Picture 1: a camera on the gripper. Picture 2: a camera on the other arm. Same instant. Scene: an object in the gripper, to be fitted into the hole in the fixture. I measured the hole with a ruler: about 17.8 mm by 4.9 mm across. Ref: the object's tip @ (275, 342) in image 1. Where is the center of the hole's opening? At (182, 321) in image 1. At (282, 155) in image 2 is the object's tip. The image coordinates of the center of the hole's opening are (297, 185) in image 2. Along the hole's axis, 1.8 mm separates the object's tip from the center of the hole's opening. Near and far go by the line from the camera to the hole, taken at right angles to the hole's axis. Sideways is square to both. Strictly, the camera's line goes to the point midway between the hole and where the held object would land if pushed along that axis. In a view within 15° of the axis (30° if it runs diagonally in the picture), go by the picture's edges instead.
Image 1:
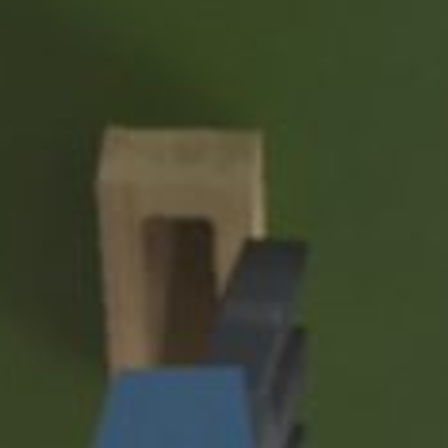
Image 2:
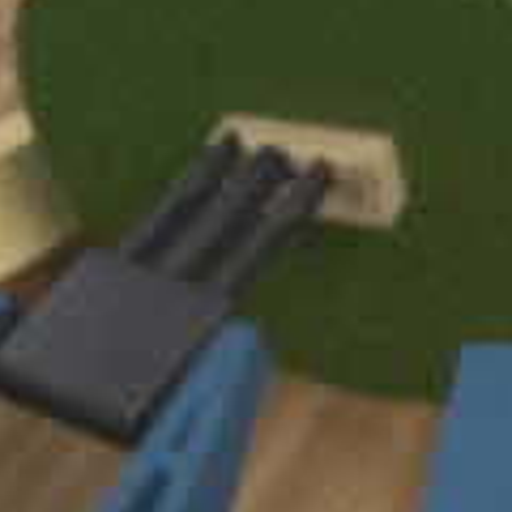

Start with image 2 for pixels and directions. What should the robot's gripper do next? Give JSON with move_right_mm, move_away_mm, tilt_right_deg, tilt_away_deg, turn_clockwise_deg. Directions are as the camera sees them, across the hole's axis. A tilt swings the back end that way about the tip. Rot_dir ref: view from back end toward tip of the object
{"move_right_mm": 3.6, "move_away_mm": 5.2, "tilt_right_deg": 5, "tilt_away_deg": -11, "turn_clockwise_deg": 0}
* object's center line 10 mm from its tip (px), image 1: (250, 420)
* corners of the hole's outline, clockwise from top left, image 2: (230, 161), (358, 180), (365, 210), (239, 191)
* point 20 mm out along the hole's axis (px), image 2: (225, 293)
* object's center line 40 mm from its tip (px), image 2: (73, 398)
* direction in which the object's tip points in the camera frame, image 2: [0.46, -0.68, 0.57]
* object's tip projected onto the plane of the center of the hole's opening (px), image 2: (288, 146)
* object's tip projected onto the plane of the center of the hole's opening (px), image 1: (277, 325)
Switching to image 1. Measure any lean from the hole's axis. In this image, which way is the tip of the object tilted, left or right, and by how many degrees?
Right, 7 degrees
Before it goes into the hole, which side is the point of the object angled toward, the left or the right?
It's angled toward the right.
